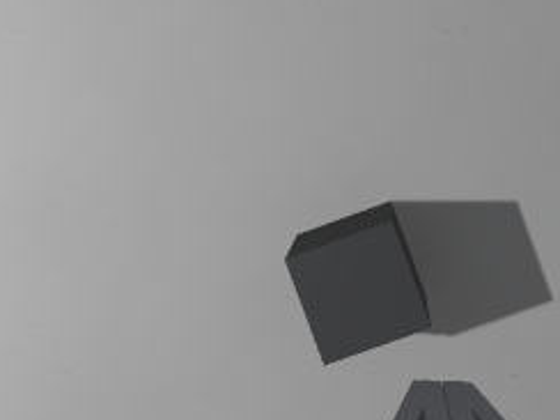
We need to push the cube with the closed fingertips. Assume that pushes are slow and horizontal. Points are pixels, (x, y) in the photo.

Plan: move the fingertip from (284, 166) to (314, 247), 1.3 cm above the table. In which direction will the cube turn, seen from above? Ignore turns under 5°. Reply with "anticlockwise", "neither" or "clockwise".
anticlockwise
